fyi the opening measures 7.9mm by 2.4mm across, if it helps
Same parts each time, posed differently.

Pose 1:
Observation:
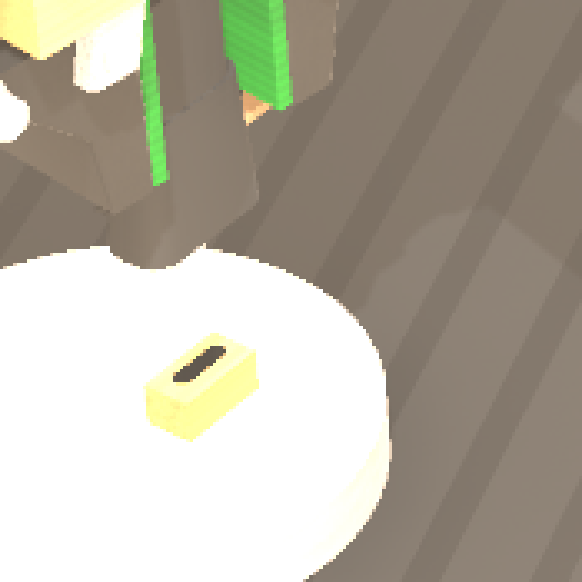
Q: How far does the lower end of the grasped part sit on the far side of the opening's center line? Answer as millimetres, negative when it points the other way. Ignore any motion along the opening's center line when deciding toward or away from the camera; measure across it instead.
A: 0.0
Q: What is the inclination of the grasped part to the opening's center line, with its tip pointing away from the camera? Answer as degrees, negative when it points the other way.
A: 0
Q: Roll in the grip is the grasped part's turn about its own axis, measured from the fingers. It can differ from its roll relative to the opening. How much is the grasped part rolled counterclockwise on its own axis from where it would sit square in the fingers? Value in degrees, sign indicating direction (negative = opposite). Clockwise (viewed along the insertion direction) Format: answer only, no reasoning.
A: 7
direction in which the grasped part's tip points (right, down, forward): [0.01, 0.78, 0.62]

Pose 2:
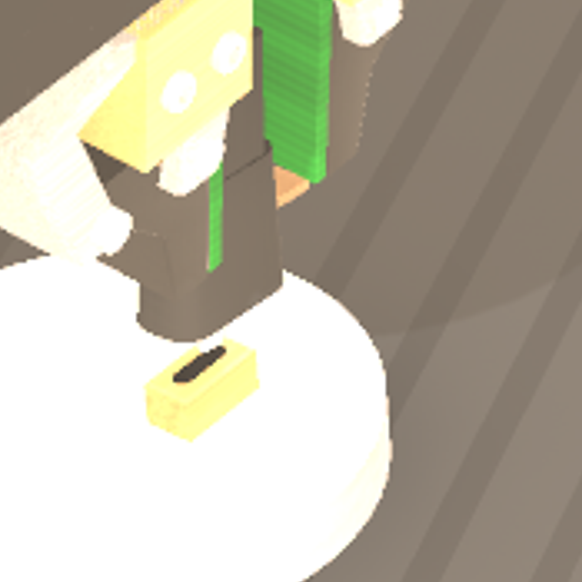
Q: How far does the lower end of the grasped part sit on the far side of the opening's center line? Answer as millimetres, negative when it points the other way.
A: -1.4
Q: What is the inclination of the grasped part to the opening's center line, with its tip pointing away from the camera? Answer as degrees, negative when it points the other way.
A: -6
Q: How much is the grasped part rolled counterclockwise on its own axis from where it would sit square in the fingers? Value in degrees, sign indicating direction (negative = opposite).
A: 0
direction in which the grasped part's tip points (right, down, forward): [-0.05, 0.85, 0.53]

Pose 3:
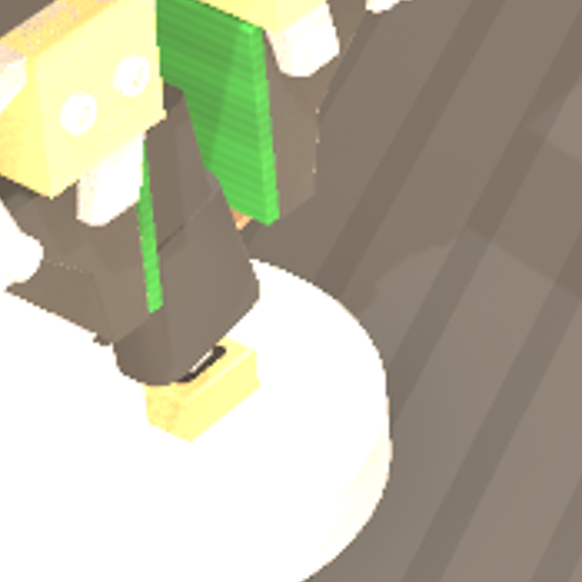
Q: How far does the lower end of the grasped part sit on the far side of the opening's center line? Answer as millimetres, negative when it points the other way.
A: 0.0
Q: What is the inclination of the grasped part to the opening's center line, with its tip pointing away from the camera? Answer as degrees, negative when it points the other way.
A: 8
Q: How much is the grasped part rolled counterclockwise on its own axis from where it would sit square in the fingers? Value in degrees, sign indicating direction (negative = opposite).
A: 0
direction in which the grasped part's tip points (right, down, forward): [0.11, 0.68, 0.73]
